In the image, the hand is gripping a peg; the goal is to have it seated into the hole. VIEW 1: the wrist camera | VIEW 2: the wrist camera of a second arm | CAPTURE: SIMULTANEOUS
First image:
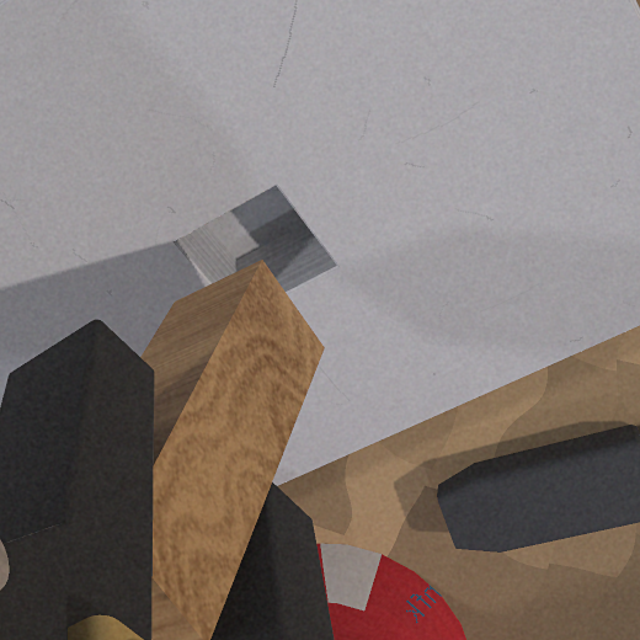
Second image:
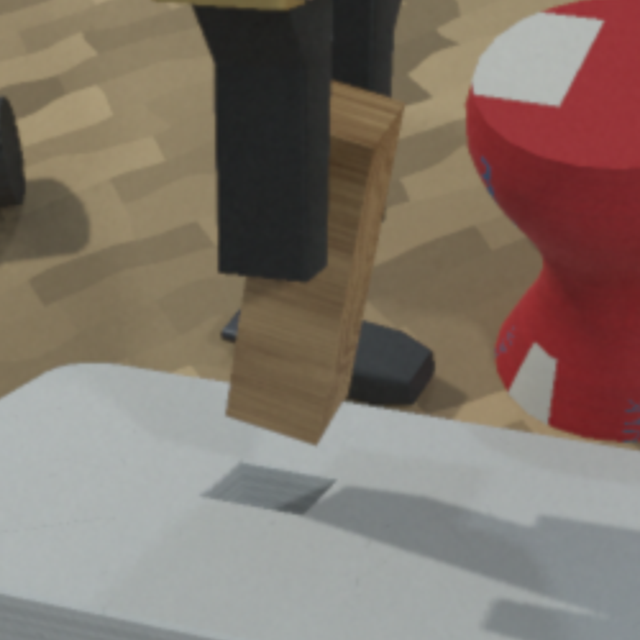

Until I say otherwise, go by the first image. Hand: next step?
Tilt the peg's back end 17.5 degrees to the right and 7.0 degrees further from the camera, pivoting on its tip. Twist it 3.2 degrees clockwise, as seen from its back end. Move the peg 1.5 mm to the right and 0.9 mm nearer to the camera. Then push it straight in.
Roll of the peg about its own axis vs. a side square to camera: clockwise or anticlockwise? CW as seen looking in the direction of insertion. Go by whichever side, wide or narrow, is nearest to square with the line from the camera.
clockwise
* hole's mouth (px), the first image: (257,254)
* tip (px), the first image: (248,324)
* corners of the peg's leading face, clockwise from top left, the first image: (174,301), (262,259), (324,347), (235,384)
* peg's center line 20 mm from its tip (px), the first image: (194,431)
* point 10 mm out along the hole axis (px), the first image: (261,306)
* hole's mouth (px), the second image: (270,486)
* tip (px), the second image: (287,404)
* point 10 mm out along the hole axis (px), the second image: (273,416)
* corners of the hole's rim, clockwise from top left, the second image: (200,496), (242,460), (338,478), (301,514)
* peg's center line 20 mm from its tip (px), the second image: (309,278)
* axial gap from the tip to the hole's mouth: 11.9 mm
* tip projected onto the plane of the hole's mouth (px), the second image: (283,489)
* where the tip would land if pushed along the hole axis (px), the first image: (244,261)
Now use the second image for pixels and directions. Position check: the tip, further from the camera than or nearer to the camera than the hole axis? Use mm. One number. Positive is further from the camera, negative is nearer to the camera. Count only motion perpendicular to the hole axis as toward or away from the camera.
-0.6
